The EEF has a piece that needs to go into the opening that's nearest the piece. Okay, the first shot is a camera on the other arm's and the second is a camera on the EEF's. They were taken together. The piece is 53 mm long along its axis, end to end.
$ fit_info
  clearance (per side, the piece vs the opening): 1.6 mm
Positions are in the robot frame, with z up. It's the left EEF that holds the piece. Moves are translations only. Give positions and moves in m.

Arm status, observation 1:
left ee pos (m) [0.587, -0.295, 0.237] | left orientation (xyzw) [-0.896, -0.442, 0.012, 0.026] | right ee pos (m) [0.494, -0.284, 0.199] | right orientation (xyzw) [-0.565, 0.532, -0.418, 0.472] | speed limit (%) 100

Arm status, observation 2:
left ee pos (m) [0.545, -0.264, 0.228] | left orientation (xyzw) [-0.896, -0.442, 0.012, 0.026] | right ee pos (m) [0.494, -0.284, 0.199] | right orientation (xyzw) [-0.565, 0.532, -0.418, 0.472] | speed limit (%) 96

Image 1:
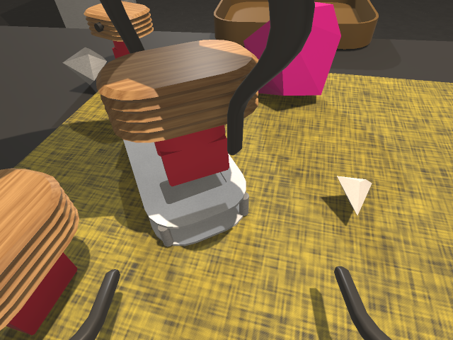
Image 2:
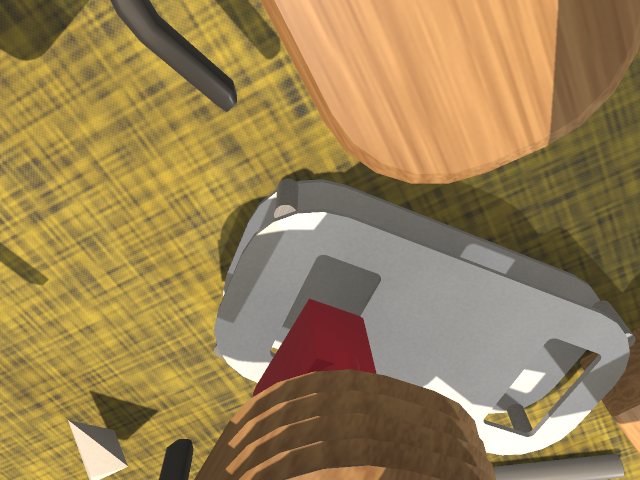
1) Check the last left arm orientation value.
[-0.896, -0.442, 0.012, 0.026]
